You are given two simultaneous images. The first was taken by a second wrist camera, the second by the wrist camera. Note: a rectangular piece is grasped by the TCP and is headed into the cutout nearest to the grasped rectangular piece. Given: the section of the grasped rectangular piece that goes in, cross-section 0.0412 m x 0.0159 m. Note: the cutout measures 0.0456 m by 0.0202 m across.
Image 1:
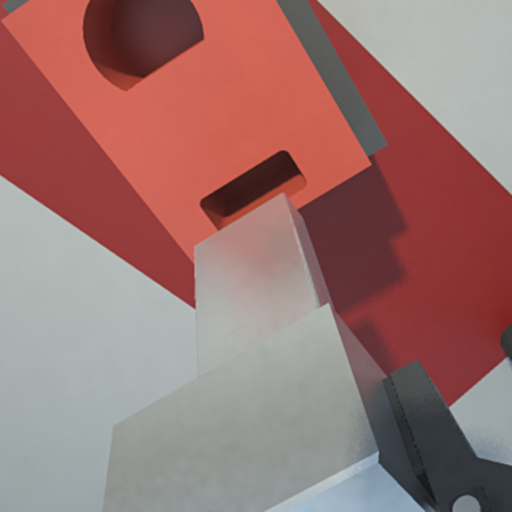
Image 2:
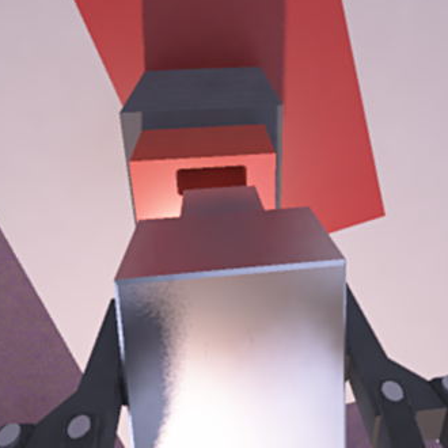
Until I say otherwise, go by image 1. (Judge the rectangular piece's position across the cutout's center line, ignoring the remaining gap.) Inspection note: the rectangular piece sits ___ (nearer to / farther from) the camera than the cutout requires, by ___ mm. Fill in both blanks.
Farther from, 6 mm
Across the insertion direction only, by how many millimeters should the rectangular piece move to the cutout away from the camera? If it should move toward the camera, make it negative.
-6 mm
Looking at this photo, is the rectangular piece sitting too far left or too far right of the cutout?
It's sitting too far left.
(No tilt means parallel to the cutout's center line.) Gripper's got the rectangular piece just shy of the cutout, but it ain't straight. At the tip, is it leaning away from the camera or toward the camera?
Toward
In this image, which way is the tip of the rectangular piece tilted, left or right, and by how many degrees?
Left, 6 degrees
